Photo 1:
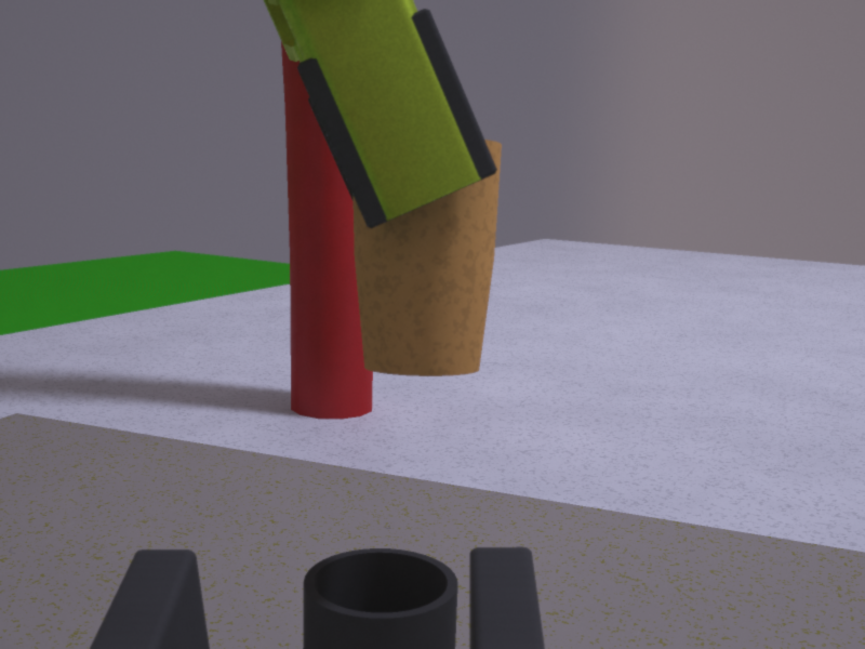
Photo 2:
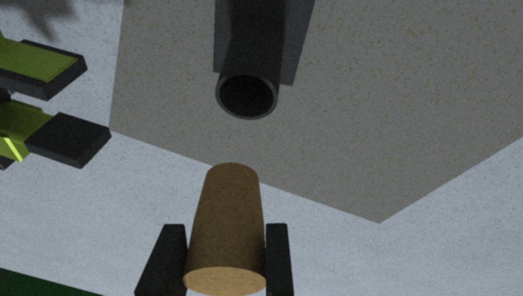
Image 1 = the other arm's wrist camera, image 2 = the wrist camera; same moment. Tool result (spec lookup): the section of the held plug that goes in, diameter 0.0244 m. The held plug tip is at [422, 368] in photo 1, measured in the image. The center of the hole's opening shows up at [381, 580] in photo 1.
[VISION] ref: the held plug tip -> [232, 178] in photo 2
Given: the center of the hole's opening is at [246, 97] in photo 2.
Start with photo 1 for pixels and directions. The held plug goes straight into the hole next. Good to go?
Not yet. Swing the held plug's rear end 6 degrees towards the camera, pivoting on its leading end. Move the held plug 6.3 mm left. Then slide it straight in.
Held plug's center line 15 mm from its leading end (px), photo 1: [423, 283]
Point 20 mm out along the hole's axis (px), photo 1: [383, 477]
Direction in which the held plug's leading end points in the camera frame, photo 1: [-0.02, 1.00, 0.09]
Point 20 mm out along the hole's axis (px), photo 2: [239, 129]
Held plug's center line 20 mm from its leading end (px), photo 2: [228, 226]
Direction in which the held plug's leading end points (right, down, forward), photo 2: [0.00, -0.75, 0.66]
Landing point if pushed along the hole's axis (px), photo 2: [246, 107]
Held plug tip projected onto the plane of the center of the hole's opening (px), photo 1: [415, 581]
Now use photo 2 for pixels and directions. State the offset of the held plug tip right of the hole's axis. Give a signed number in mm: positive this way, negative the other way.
1.0
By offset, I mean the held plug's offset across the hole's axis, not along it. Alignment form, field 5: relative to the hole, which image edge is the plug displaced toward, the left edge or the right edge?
Right edge
